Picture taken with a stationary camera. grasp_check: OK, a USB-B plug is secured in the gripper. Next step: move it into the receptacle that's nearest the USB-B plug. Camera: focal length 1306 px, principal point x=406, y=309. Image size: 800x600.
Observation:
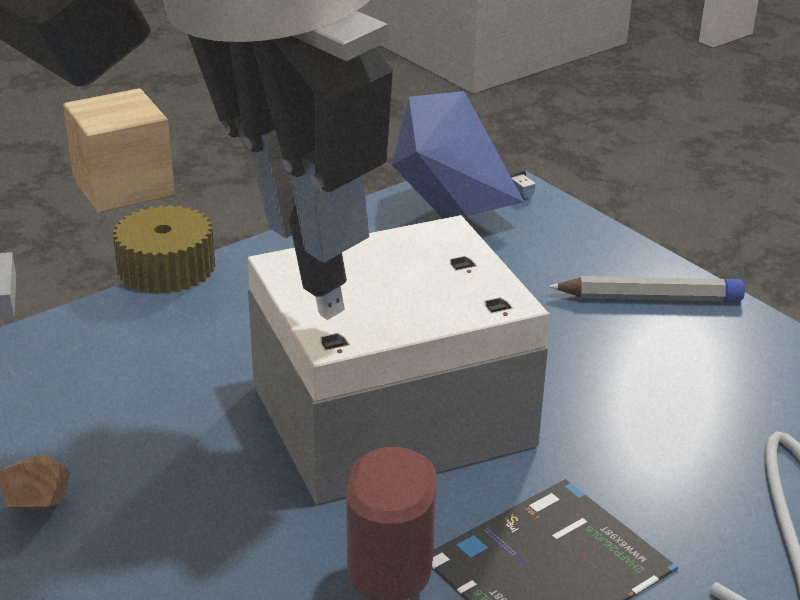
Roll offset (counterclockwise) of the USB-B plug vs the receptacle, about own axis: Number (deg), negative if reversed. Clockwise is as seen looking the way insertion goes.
17.1

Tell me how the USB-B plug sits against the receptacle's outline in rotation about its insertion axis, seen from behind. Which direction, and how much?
Counterclockwise, 17.1 degrees

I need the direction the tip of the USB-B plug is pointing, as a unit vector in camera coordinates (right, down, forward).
[0.12, 0.79, 0.60]

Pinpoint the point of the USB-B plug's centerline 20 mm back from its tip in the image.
x=321, y=266

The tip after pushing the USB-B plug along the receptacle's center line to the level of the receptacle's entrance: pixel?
x=330, y=337

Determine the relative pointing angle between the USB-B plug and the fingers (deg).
0.0°

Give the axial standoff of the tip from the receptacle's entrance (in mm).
11 mm

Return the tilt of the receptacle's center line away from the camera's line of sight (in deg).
54.7°

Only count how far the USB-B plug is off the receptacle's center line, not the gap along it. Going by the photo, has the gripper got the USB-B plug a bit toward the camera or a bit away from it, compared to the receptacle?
A bit away from the camera, 3 mm.

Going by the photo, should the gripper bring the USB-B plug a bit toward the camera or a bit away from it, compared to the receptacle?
A bit toward the camera, 3 mm.

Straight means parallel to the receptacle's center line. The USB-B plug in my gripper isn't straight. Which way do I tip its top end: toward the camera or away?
Away from the camera.

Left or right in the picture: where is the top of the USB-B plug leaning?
Left

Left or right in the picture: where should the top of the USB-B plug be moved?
Right

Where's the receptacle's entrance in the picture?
x=333, y=341

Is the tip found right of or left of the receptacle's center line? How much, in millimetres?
Left, 1 mm

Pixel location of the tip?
x=330, y=311
